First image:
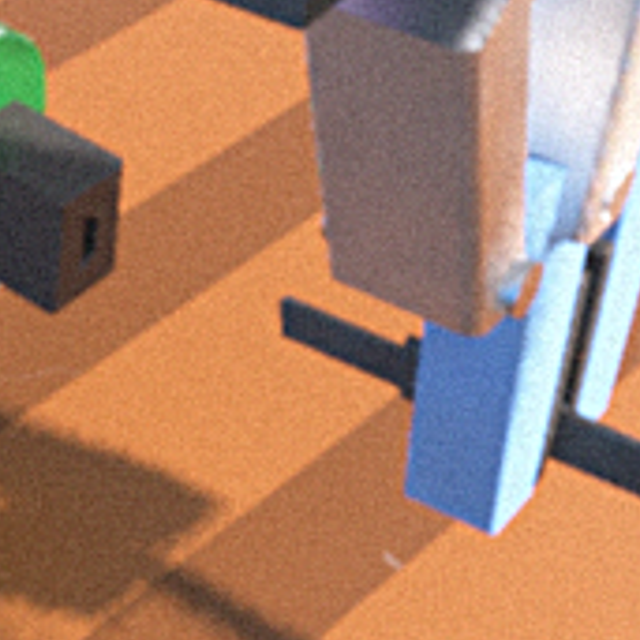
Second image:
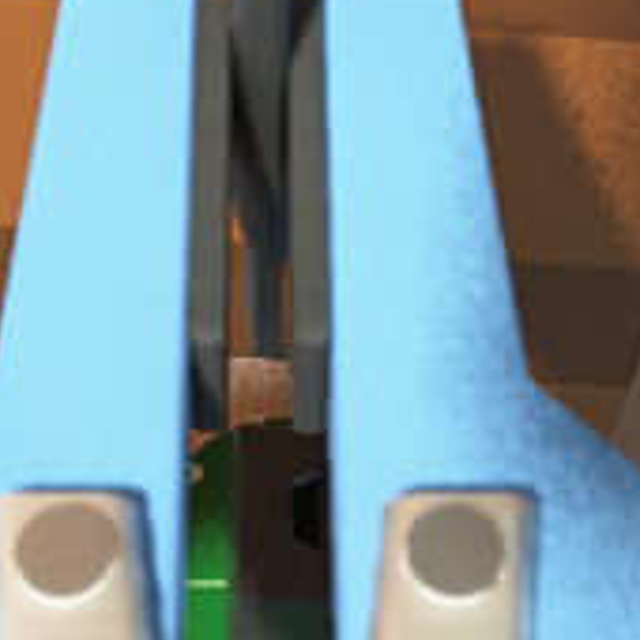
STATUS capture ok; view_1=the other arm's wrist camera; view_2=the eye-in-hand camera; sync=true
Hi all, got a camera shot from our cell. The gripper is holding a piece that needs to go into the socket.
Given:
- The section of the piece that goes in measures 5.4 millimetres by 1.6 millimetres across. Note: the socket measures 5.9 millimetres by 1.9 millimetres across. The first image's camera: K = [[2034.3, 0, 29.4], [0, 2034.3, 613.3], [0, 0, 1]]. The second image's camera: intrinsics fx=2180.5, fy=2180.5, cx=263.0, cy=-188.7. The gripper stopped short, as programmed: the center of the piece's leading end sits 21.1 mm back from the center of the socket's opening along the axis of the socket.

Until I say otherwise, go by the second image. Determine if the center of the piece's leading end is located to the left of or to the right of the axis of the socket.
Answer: Left
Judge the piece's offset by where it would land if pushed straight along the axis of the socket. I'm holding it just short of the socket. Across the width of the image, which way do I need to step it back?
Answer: To the right.
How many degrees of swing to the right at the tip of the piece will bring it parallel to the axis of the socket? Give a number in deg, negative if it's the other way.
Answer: -3
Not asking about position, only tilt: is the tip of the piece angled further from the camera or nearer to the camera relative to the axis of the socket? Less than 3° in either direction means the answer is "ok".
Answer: Further
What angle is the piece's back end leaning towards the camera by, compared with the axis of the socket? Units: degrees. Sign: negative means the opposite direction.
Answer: 4
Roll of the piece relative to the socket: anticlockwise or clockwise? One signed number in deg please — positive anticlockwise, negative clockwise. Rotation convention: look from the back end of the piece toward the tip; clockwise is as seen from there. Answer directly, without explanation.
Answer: 12
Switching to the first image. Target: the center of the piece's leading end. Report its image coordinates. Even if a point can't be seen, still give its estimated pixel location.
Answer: (283, 312)
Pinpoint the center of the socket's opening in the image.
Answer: (90, 239)
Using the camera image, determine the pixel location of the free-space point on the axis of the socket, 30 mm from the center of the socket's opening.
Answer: (329, 377)
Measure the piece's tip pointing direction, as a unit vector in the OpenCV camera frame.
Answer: [-0.79, -0.44, 0.43]
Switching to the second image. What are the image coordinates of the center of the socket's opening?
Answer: (305, 510)
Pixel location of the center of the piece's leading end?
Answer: (260, 331)
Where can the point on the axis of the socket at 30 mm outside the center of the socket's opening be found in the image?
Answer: (341, 248)
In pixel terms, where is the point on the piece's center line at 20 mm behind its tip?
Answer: (260, 145)
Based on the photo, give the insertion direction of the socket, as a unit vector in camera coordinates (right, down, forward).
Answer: [-0.06, 0.76, 0.65]
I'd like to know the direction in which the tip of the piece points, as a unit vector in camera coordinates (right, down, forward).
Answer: [0.00, 0.72, 0.70]
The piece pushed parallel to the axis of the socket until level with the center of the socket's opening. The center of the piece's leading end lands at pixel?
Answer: (242, 508)
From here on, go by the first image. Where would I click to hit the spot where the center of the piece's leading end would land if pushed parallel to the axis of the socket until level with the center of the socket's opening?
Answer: (118, 219)
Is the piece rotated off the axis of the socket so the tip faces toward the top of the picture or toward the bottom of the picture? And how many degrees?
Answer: 5° down
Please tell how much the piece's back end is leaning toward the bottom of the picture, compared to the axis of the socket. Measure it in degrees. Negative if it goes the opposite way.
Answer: -5
